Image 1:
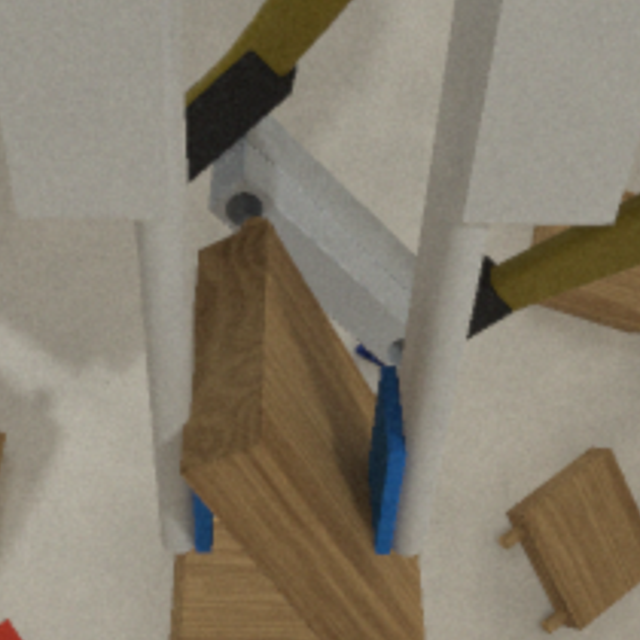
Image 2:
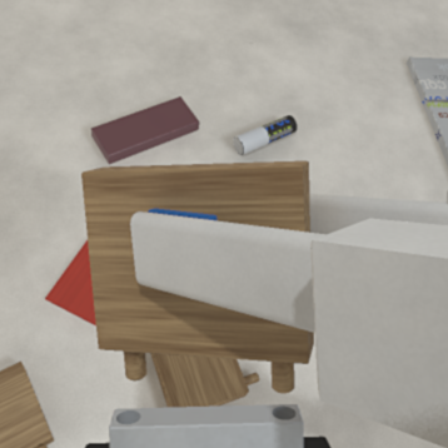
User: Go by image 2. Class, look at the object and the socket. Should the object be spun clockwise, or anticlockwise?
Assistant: anticlockwise
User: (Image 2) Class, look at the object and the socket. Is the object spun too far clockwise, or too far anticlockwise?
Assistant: clockwise
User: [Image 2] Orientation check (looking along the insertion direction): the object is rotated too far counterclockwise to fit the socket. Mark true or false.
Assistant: False
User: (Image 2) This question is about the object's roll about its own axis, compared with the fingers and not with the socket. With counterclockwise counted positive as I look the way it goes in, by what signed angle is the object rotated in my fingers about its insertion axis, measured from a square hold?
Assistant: 29°
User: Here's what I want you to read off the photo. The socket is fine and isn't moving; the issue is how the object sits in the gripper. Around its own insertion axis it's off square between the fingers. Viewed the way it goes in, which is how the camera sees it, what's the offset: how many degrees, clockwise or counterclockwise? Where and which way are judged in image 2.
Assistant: 29 degrees counterclockwise
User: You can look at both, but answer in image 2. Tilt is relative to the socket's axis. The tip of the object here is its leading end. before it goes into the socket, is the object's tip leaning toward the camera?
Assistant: yes
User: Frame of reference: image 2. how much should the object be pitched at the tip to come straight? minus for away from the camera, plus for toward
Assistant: -2°
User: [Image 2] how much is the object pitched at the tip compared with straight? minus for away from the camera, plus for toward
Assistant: +2°
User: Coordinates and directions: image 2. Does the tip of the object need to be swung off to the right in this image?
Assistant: No.
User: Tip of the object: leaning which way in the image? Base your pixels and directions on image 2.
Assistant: Right
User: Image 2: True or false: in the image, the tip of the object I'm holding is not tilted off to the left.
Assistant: True
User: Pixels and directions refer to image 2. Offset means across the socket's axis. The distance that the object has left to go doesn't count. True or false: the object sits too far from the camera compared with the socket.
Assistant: True
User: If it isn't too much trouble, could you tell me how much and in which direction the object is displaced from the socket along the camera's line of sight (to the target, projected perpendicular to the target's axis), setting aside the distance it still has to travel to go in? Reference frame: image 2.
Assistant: 3 mm away from the camera
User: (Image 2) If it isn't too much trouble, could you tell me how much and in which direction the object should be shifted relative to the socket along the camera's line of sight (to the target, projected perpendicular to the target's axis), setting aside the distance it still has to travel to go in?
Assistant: 3 mm toward the camera
